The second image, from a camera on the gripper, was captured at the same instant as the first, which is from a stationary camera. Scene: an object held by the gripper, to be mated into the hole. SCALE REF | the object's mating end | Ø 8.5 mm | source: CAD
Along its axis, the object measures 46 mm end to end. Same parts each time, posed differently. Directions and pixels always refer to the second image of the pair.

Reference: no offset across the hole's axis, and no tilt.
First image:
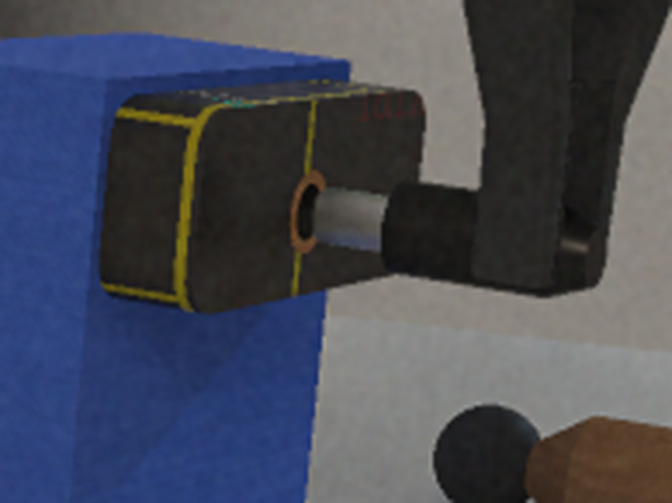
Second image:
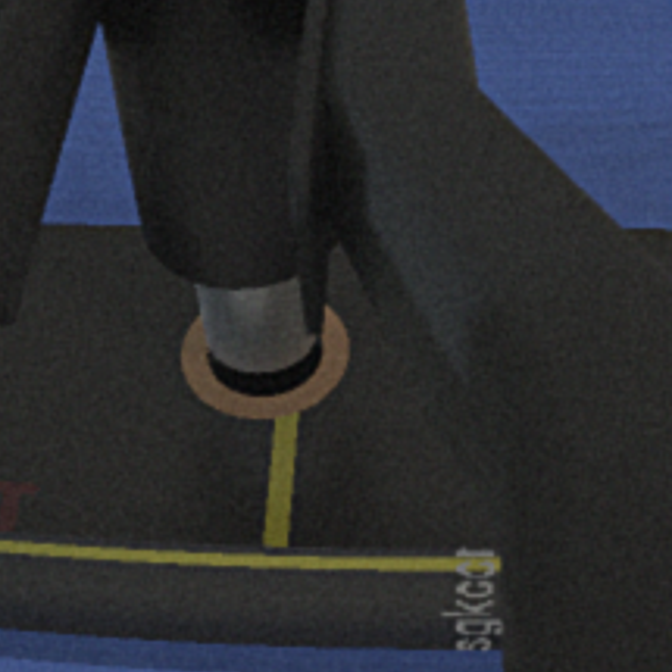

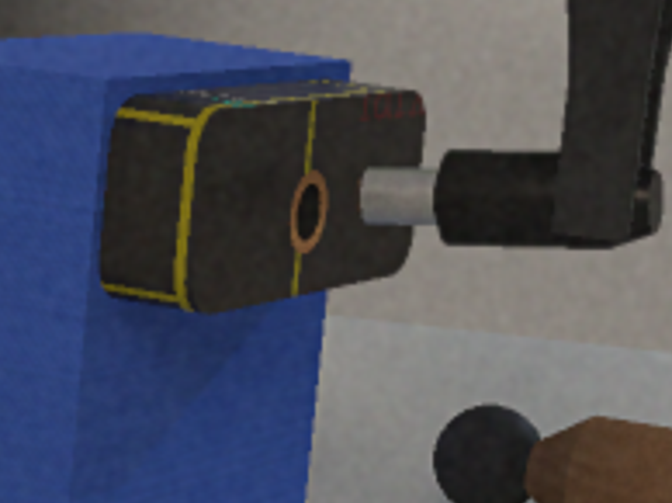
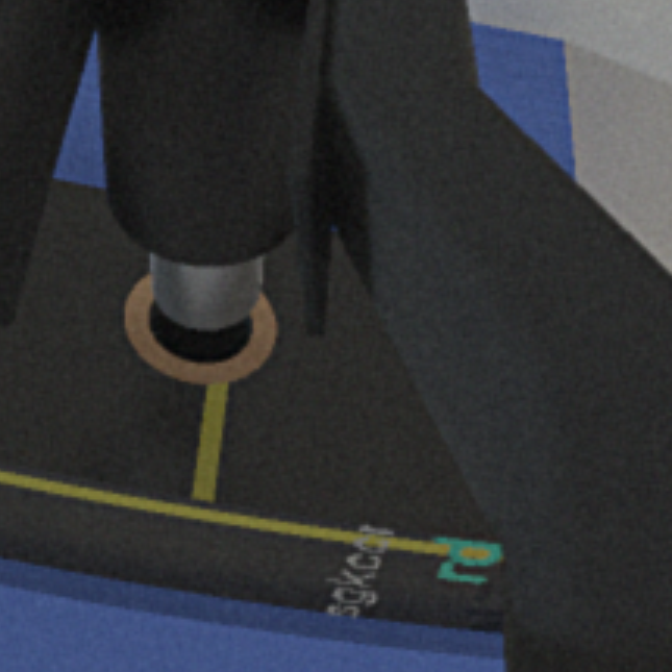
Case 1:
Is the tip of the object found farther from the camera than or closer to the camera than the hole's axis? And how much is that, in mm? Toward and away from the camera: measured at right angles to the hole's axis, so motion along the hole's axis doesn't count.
Closer, 3.7 mm
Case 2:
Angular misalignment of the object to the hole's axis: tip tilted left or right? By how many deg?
Right, 6°
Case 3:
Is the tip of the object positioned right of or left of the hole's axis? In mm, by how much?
0.0 mm
